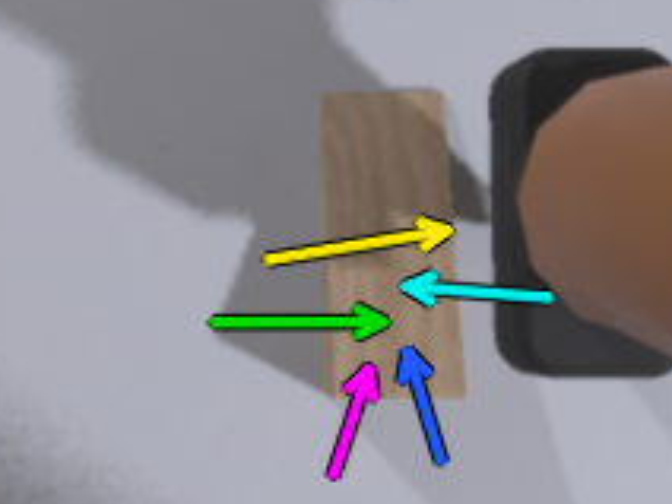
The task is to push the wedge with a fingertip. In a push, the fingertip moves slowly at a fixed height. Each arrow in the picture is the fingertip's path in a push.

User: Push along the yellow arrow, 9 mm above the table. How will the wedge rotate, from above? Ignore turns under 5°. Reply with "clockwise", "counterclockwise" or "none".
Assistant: clockwise

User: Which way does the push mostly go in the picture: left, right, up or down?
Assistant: right

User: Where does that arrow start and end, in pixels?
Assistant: From [268, 259] to [447, 230]
